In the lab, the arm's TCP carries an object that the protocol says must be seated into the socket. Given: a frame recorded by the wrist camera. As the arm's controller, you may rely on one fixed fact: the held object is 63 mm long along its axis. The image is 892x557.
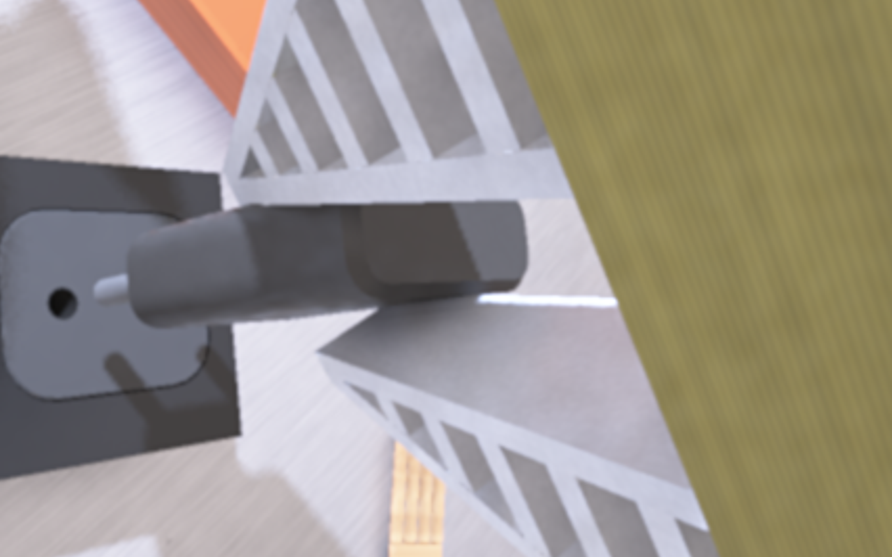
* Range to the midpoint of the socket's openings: 16.3 cm
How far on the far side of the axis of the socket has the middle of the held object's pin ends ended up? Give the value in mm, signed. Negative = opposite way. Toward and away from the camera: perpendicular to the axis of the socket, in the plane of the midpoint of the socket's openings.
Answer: 0.4
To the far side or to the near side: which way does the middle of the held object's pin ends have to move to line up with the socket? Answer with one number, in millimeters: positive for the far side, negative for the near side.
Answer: -0.4
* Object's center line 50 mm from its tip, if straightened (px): (371, 250)
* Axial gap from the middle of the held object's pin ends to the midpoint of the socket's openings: 13.3 mm
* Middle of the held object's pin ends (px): (155, 291)
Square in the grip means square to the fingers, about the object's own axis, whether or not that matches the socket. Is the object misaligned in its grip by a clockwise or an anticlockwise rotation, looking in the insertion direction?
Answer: Clockwise
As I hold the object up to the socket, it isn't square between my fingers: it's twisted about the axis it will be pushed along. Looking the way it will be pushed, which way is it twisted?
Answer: Clockwise
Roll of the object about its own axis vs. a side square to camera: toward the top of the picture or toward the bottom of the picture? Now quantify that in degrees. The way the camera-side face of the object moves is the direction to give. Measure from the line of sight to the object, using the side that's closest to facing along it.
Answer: Up, 8°
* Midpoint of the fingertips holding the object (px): (323, 251)
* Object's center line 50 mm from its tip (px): (371, 250)
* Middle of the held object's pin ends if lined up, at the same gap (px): (154, 293)
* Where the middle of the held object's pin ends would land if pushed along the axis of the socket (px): (114, 299)
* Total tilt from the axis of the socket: 0°
